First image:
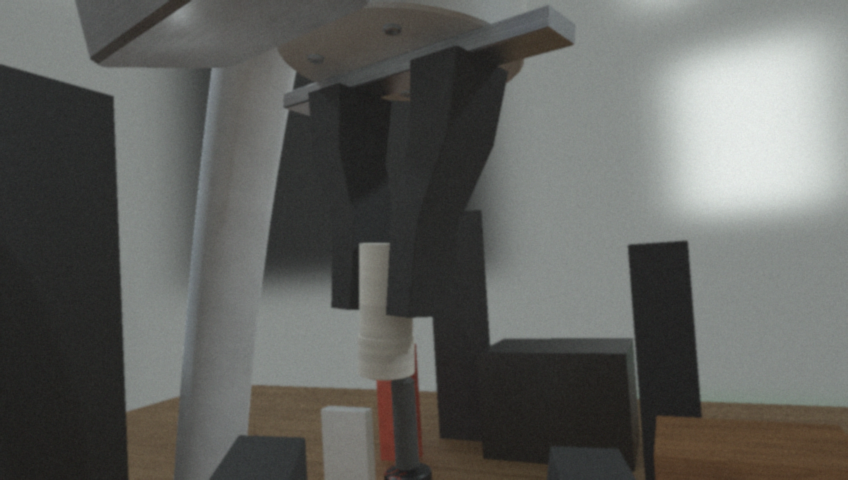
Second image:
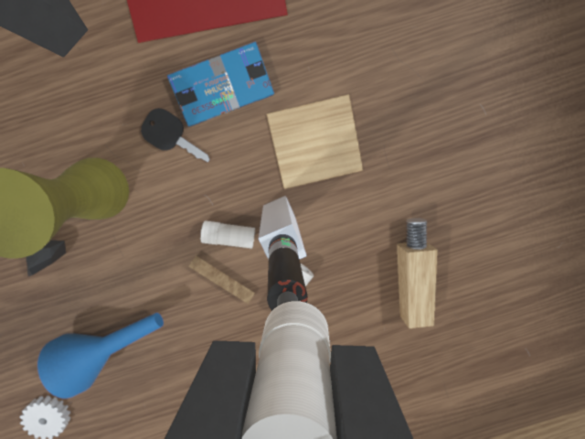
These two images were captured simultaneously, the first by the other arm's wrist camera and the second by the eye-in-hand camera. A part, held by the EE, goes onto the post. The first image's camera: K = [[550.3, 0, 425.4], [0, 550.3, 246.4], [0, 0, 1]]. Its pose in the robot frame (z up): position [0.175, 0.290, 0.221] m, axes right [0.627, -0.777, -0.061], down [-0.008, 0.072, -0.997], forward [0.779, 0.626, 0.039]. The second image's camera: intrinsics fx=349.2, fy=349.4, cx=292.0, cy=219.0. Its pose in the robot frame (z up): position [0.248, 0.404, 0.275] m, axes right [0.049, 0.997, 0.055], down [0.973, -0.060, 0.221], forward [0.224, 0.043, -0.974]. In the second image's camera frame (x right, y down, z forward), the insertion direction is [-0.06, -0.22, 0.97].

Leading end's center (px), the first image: [386, 372]
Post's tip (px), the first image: [402, 377]
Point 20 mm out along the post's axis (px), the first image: [398, 312]
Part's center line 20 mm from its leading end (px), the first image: [386, 307]
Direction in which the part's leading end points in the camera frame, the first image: [-0.01, 1.00, 0.04]
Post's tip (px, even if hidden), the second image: [291, 344]
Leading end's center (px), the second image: [296, 330]
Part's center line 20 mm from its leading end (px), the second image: [293, 378]
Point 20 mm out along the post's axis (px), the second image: [296, 395]
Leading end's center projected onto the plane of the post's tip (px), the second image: [295, 325]
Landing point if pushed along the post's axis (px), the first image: [386, 380]

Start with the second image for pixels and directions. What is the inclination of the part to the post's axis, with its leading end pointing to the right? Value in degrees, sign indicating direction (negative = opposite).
+6

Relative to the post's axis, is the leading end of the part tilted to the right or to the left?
Right

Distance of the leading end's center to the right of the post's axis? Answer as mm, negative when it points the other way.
+1.7

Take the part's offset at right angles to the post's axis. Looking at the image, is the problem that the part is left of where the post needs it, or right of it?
It's right of it.

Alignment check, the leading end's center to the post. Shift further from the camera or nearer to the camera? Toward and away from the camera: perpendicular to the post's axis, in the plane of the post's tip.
Further

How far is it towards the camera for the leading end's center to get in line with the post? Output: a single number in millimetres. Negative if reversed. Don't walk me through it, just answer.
-5.6

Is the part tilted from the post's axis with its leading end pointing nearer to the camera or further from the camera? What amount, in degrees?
Further, 1 degree

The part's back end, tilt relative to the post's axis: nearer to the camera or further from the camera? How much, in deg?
Nearer, 1 degree
